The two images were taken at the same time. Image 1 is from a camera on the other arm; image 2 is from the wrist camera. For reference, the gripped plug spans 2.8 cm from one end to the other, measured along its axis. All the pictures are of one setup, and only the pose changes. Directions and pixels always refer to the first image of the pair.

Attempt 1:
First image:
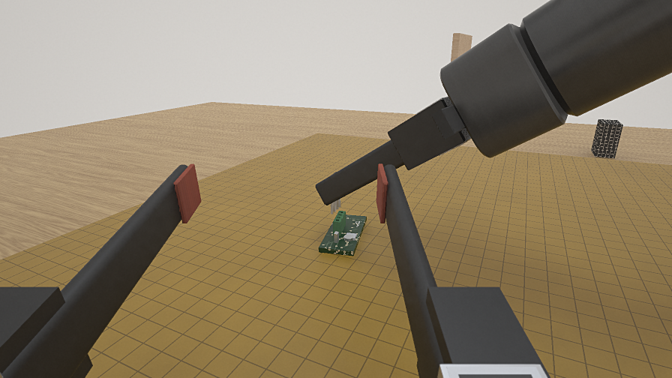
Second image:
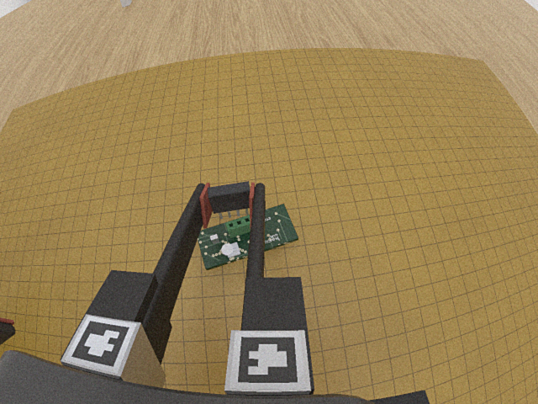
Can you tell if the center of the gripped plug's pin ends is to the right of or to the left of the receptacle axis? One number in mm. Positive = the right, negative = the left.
-3
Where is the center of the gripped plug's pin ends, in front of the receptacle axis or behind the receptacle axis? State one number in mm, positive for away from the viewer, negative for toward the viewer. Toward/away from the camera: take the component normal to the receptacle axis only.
-4
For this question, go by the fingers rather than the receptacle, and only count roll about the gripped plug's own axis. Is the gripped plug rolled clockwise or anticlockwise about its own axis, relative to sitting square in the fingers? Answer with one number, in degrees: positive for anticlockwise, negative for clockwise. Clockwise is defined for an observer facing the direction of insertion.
10
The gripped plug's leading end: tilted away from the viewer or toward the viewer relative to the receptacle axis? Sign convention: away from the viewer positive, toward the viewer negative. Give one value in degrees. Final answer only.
-3
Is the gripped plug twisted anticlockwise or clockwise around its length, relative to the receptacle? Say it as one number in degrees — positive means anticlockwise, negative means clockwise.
-9
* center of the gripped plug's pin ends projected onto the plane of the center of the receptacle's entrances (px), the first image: [336, 217]

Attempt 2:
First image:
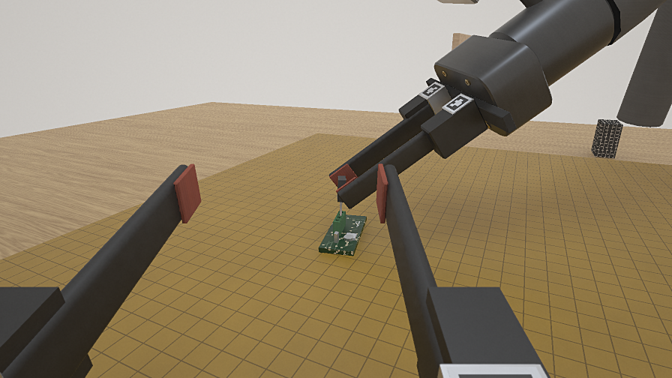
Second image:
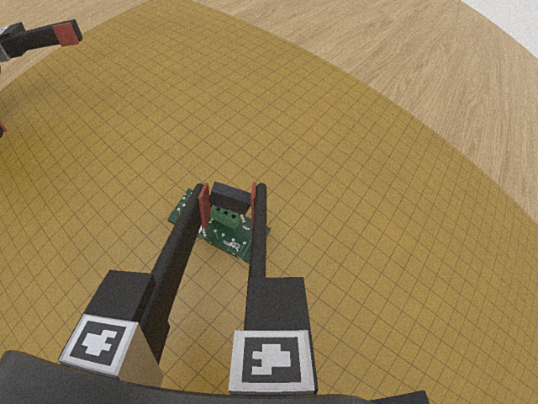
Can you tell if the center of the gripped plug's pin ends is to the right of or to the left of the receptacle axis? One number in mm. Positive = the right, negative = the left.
1
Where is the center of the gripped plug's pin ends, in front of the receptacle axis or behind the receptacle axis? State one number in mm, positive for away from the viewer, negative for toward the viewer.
2
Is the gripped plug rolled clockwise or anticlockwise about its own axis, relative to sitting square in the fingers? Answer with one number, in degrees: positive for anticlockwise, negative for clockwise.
-13
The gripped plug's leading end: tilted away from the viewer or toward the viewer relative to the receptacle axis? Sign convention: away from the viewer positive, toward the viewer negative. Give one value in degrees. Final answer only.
-10
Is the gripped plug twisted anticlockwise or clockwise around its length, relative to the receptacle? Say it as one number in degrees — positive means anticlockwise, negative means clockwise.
13
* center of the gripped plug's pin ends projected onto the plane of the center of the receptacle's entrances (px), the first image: [340, 214]

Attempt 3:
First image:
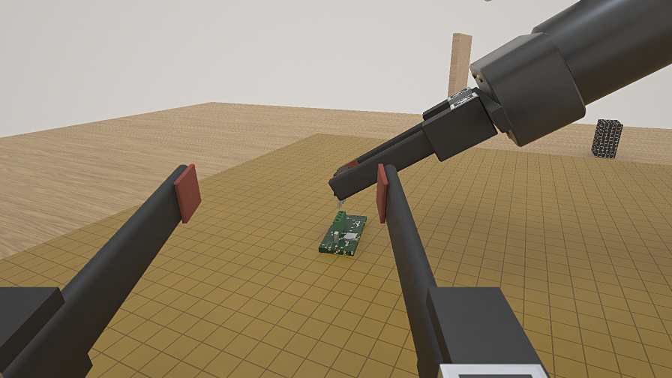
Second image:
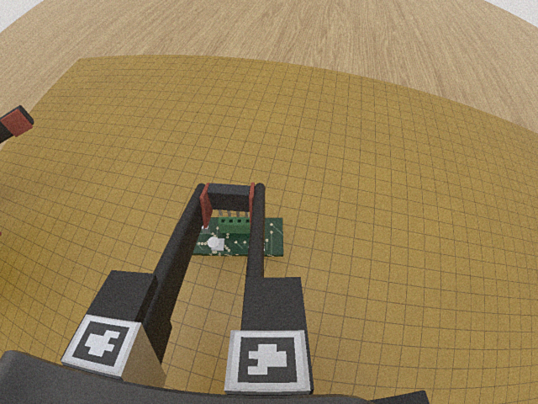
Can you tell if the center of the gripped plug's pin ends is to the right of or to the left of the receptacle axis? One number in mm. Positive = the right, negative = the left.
2
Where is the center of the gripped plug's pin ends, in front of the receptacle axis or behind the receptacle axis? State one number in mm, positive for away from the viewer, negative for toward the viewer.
0
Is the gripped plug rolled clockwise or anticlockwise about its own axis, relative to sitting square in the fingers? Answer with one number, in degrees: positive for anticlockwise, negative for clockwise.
-5
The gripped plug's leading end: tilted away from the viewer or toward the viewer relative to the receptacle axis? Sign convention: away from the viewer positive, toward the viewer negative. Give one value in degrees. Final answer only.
0
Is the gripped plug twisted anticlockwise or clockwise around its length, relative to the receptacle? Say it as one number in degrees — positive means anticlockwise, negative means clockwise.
-5
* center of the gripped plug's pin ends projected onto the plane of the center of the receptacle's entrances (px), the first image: [341, 215]

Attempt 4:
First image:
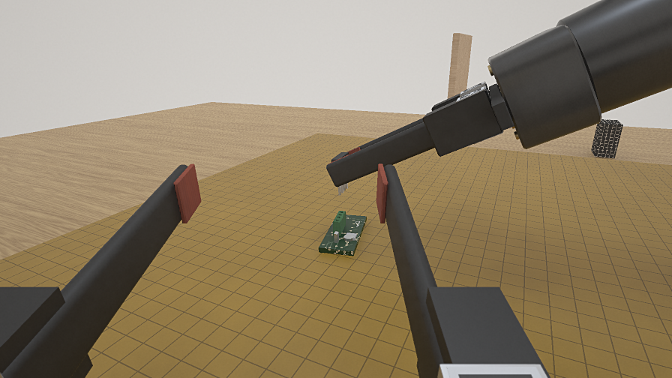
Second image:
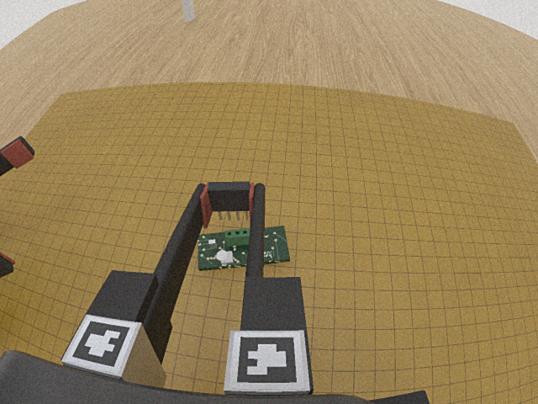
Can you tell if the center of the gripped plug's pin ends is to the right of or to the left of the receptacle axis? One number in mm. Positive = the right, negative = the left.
3
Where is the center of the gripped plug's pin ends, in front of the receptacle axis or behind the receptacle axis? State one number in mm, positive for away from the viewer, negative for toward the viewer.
-3
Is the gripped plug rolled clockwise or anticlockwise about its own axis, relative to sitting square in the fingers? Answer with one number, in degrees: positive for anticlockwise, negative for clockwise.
0
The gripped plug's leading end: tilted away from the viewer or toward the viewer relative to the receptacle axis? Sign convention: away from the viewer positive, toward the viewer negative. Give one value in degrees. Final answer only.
-1
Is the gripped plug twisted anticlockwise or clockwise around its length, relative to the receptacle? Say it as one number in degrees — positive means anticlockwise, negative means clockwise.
-7
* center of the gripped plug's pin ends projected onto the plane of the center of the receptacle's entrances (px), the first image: [343, 217]

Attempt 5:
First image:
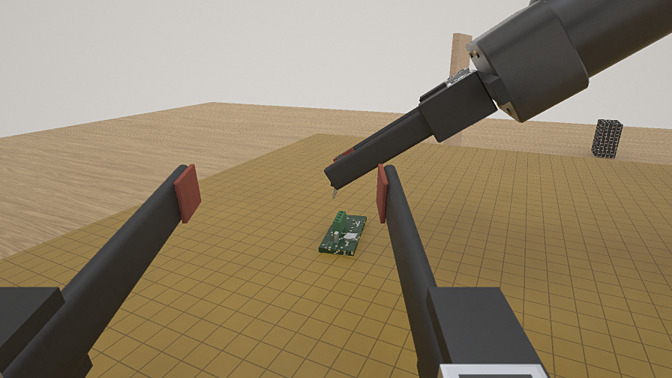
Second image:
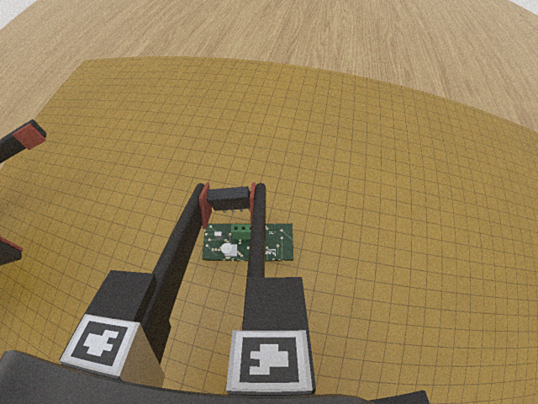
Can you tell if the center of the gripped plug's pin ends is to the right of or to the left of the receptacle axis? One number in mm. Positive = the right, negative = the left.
-3
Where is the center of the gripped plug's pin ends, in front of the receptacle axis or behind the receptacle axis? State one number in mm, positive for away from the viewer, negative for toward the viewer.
-4
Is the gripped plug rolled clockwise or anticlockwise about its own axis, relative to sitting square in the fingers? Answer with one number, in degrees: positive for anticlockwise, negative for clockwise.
3
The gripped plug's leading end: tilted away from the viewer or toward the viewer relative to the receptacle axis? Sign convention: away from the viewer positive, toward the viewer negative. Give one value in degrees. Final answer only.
6
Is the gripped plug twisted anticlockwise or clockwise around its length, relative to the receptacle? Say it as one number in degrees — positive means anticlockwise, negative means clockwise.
2
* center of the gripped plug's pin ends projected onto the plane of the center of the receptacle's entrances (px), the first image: [335, 217]
